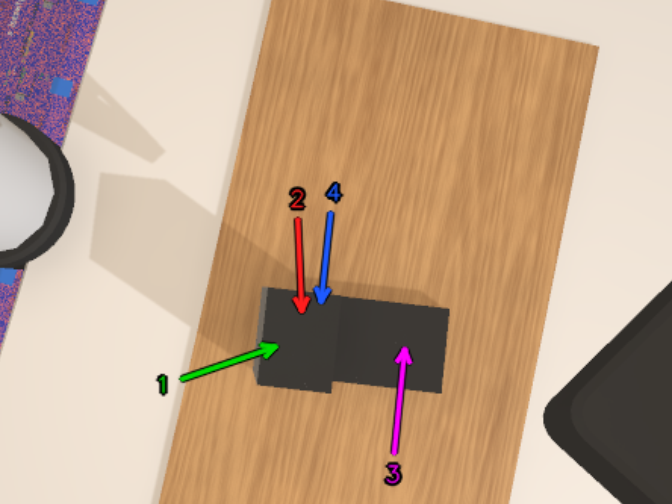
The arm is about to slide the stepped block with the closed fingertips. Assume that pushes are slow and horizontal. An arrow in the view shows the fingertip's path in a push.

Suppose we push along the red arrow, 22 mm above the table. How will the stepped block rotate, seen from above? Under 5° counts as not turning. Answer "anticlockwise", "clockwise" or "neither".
anticlockwise
